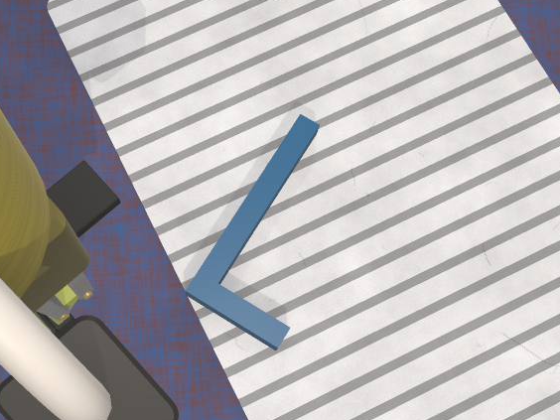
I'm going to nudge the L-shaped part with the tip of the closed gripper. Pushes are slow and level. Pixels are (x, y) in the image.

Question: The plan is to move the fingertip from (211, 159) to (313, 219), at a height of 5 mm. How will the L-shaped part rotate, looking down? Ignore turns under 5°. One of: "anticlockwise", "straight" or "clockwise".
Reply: clockwise
